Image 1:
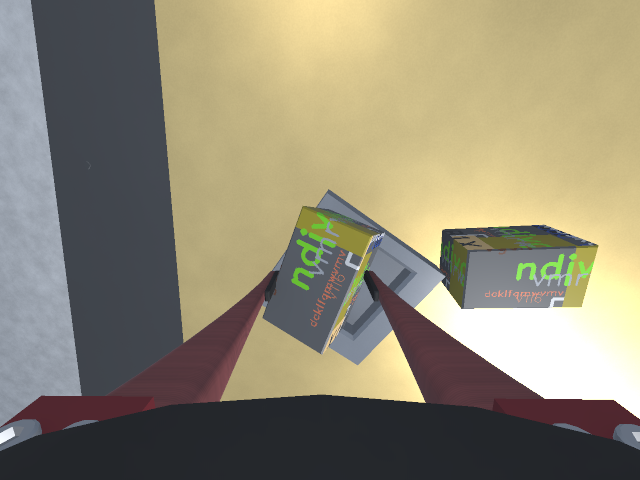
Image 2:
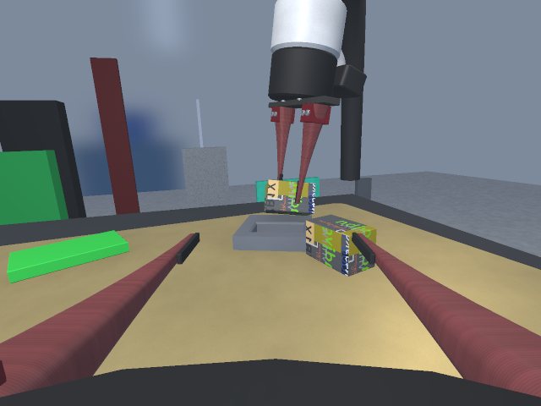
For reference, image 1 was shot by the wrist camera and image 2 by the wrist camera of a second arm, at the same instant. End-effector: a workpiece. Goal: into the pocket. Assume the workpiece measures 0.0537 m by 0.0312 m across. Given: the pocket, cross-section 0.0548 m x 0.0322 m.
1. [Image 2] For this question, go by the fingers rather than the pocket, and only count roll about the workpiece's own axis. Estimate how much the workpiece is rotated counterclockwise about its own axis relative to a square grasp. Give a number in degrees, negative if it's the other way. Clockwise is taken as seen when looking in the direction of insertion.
-22

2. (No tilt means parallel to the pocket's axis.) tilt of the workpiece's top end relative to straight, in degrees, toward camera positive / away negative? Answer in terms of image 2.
-21°

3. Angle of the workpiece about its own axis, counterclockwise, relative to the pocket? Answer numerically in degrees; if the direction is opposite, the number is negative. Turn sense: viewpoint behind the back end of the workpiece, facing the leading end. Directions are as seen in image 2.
16

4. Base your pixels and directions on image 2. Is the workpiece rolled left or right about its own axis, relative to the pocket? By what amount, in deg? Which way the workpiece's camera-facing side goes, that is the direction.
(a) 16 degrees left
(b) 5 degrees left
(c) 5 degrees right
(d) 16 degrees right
d

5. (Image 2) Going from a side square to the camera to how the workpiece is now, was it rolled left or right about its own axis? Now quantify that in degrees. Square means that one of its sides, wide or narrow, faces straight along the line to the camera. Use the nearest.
11 degrees right

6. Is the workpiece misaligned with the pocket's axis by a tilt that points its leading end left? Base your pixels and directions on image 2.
Yes

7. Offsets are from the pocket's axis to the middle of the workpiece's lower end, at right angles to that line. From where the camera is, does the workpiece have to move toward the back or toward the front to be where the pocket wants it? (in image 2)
front

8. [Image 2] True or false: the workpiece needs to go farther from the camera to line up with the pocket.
False
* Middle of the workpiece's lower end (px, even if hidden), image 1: x=337, y=267
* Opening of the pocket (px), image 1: x=359, y=292
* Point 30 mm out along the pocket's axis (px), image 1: x=362, y=324
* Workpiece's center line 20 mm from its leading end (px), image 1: x=324, y=274
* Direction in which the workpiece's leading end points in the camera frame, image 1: [0.37, -0.07, 0.93]
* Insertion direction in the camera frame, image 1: [0.10, -0.32, 0.94]
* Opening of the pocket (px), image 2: x=278, y=226
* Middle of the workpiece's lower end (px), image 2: x=288, y=213
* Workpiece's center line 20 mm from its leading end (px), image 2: x=288, y=196
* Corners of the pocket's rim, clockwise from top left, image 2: x=256, y=222, x=303, y=222, x=302, y=232, x=250, y=231
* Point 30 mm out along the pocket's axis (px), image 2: x=277, y=200
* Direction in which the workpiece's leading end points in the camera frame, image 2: [-0.06, 0.99, -0.14]
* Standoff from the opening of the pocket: 10 mm
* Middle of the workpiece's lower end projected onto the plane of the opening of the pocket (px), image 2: x=288, y=221
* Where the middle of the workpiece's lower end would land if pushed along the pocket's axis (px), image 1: x=337, y=260
